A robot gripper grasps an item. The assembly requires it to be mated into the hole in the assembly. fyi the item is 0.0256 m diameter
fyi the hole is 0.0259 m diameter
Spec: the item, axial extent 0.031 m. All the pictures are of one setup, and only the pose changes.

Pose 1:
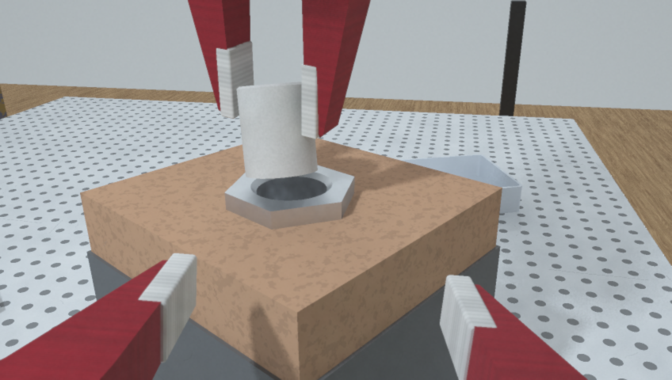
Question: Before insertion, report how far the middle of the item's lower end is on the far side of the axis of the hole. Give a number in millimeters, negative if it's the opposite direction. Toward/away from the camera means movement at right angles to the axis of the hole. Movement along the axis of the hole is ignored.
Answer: -3.0

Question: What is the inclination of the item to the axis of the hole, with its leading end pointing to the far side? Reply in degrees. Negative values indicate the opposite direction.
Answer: -12.6

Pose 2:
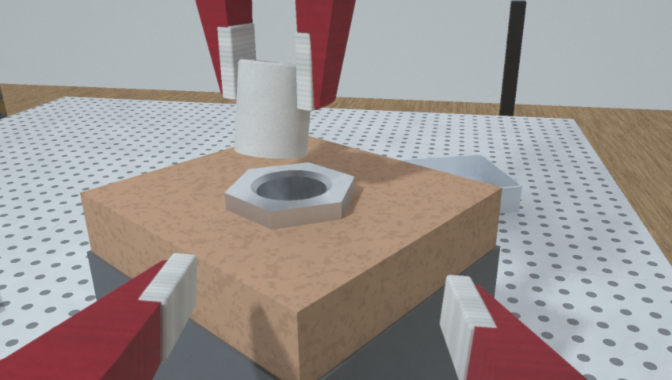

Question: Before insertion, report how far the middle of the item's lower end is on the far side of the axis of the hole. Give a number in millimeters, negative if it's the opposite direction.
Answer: -1.5

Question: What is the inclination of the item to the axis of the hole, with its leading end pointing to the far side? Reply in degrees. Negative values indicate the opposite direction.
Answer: -8.8

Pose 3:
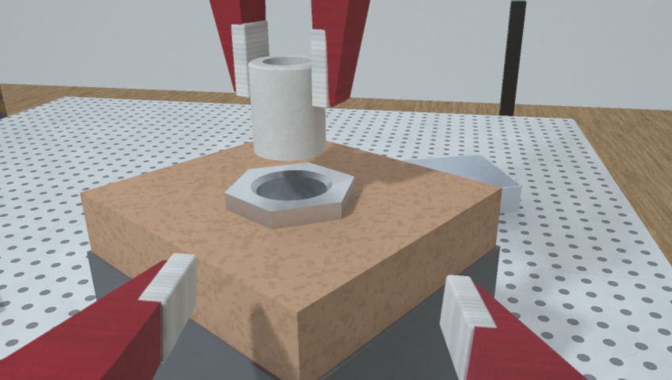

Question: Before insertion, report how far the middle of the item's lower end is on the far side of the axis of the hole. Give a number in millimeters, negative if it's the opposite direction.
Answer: 0.0

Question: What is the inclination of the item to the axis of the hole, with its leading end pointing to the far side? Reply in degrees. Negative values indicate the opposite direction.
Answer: 0.0

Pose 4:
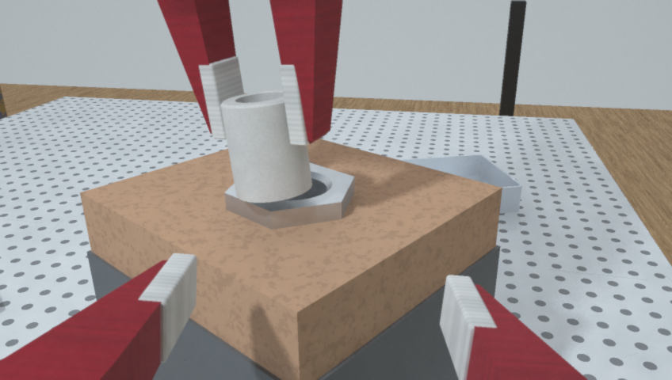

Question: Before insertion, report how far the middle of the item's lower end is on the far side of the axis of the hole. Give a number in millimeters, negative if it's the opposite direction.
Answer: -15.5

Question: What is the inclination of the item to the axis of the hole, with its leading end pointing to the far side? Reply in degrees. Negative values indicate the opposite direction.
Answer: -3.8
